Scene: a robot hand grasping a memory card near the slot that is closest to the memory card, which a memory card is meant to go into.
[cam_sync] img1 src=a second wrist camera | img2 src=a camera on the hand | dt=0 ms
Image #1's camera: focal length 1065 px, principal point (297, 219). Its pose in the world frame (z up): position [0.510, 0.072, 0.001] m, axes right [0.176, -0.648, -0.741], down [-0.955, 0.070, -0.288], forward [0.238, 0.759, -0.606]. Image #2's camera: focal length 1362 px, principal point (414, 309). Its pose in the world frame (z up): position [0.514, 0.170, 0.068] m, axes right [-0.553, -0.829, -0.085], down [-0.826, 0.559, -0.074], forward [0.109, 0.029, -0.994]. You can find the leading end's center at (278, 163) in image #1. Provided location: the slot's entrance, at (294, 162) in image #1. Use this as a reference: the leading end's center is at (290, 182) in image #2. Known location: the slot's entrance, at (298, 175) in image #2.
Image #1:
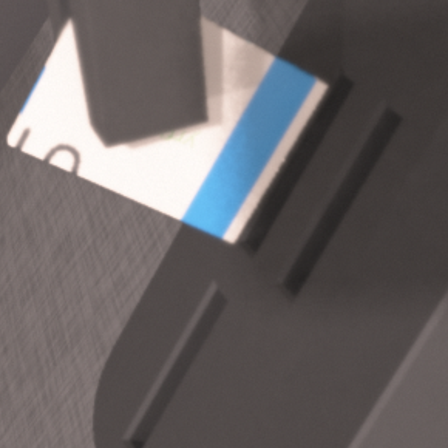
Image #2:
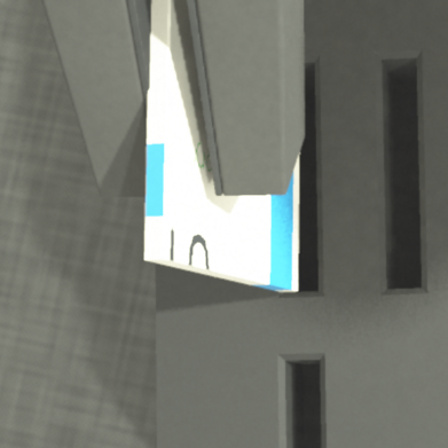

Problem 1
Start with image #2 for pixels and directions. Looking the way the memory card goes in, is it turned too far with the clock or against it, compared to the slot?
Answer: With it
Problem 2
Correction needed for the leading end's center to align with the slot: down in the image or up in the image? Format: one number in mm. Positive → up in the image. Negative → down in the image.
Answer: +1
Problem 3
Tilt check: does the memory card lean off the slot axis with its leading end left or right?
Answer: right
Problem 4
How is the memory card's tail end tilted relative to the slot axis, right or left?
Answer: left
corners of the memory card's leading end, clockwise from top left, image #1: (323, 81), (328, 86), (234, 243), (230, 236)
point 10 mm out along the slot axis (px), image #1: (235, 137)
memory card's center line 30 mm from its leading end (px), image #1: (68, 61)
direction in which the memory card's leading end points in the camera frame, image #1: [0.81, 0.38, 0.44]
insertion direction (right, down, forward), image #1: [0.74, 0.29, 0.61]
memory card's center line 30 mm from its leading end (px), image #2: (167, 127)
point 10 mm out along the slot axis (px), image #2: (282, 159)
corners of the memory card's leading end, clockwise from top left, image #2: (283, 75), (300, 74), (298, 291), (280, 291)
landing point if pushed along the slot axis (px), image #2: (293, 185)
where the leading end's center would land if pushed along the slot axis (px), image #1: (288, 168)
